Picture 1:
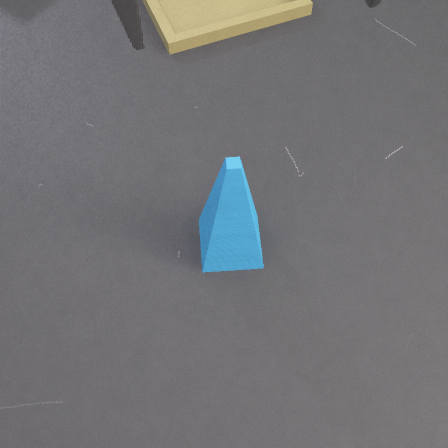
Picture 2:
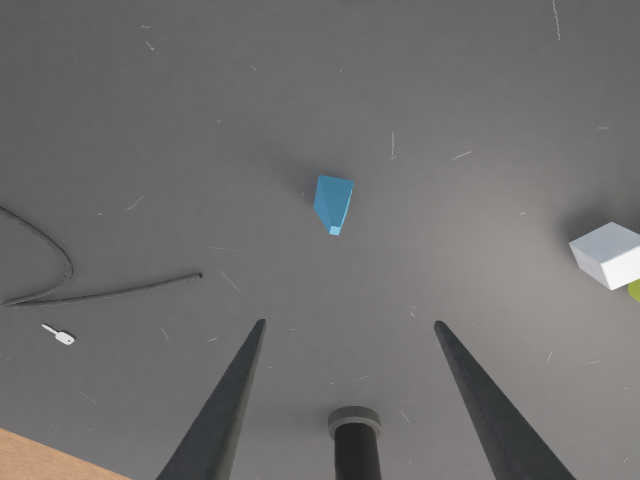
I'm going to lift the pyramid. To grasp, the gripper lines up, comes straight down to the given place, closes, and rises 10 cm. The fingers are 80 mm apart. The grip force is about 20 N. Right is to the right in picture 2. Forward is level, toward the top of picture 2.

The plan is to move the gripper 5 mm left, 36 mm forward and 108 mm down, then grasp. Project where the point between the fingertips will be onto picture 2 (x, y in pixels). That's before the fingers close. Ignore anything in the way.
(335, 182)

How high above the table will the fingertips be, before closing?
57 mm

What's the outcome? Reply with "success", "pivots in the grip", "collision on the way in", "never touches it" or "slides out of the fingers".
never touches it
